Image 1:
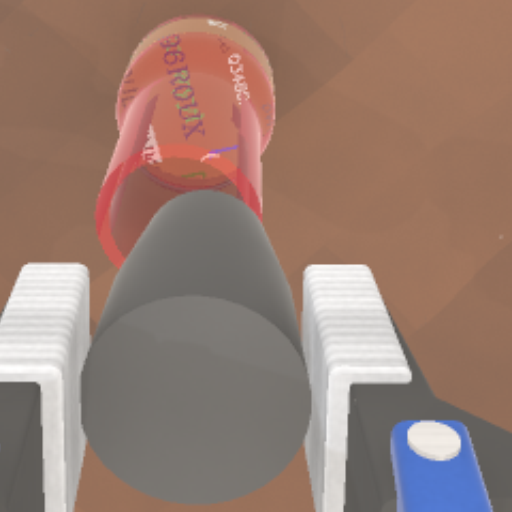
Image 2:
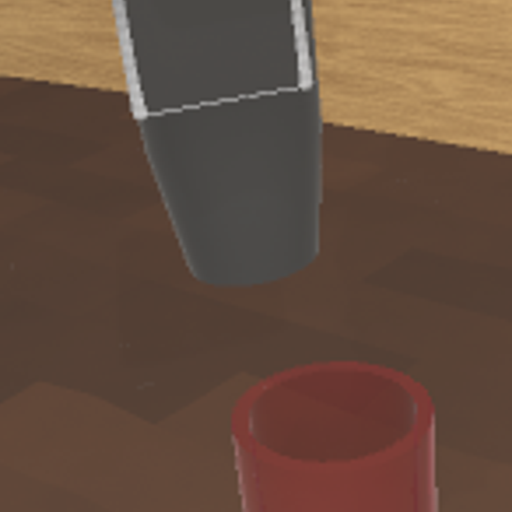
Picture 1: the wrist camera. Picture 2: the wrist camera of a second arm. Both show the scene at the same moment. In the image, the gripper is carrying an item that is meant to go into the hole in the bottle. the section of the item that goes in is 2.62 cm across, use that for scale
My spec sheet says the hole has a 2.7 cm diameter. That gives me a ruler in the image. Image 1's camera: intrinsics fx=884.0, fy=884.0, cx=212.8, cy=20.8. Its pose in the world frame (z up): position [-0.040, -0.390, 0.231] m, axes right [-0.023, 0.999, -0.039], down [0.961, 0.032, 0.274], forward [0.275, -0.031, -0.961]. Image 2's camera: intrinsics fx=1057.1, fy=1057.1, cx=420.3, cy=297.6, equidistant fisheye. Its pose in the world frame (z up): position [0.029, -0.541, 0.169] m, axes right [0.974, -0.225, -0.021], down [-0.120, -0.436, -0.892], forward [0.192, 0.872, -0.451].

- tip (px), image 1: x=206, y=247
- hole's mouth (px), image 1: x=178, y=221
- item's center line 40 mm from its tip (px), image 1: x=194, y=401
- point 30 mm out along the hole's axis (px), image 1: x=164, y=312
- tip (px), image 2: x=254, y=256
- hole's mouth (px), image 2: x=332, y=412
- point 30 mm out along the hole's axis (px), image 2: x=320, y=240
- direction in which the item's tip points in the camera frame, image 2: [0.09, 0.89, 0.45]
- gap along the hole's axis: 26 mm
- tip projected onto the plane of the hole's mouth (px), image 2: x=269, y=400
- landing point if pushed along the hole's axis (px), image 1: x=212, y=177
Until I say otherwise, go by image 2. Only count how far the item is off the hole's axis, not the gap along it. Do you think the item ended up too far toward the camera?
No
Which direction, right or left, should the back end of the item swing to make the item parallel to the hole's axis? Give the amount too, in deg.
right, 4°
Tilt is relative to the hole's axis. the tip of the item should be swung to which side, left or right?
left
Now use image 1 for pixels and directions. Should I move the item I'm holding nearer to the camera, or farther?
I should move it farther.
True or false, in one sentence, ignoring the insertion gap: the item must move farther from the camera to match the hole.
True, it must move farther from the camera.
